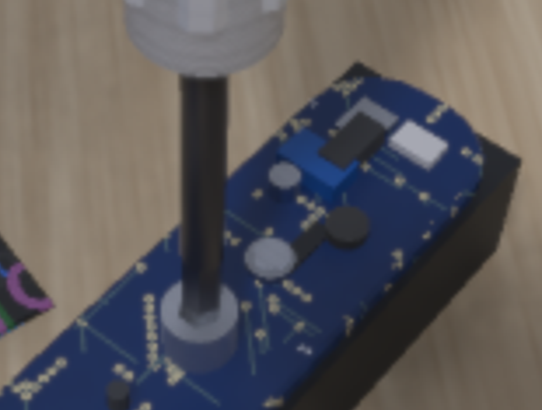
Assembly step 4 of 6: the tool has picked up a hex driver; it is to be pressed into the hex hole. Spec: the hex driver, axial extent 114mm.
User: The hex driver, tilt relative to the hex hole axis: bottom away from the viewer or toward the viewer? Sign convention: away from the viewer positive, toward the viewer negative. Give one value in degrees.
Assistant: 0
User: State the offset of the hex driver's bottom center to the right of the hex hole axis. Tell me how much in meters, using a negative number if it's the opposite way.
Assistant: 0.0004
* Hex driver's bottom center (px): (202, 299)
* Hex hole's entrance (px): (199, 309)
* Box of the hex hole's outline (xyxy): [178, 292, 220, 327]
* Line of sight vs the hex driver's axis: 34°
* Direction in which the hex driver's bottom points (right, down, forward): [-0.03, 0.58, 0.81]
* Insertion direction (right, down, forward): [-0.03, 0.58, 0.81]
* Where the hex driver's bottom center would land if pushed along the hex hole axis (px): (202, 306)
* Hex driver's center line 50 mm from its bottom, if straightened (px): (204, 29)
